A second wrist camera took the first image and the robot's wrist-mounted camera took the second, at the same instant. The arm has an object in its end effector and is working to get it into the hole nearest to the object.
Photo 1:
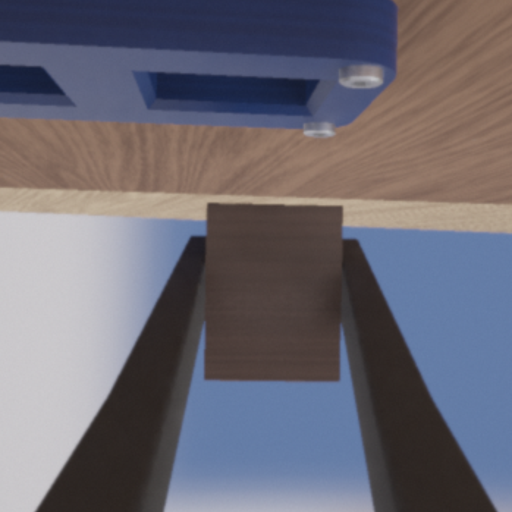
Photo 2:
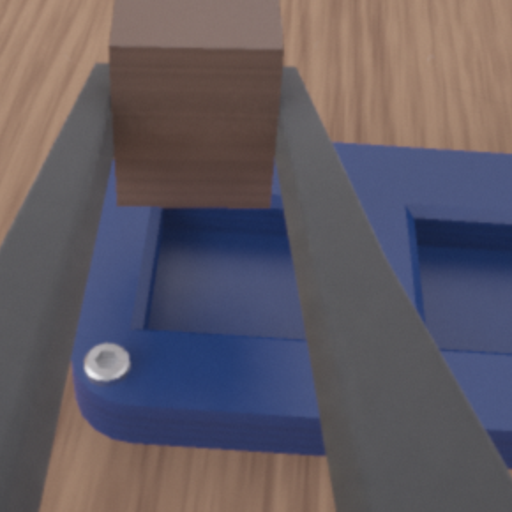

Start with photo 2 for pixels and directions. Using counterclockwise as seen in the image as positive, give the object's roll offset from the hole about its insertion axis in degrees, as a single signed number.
4
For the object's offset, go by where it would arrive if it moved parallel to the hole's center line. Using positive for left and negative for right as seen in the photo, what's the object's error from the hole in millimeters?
+7 mm
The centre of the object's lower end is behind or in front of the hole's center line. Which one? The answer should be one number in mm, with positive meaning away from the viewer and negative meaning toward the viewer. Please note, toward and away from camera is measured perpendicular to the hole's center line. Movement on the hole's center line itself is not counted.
+4
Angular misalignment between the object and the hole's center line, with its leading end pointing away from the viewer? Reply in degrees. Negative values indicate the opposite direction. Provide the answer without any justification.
0
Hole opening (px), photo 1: [233, 96]
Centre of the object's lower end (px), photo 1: [275, 208]
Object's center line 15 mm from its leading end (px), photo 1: [273, 301]
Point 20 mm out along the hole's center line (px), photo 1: [231, 224]
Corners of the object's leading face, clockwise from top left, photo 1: [206, 202], [343, 205], [333, 214], [216, 211]
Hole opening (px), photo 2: [238, 259]
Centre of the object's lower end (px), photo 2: [194, 156]
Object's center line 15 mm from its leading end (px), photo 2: [196, 72]
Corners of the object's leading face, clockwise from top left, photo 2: [126, 108], [263, 111], [270, 209], [116, 207]
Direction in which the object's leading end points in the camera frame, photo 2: [-0.05, 0.76, 0.65]
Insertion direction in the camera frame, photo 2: [-0.05, 0.76, 0.65]
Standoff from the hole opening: 17 mm
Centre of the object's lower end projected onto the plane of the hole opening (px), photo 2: [193, 239]
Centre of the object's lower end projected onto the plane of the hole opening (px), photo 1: [276, 102]
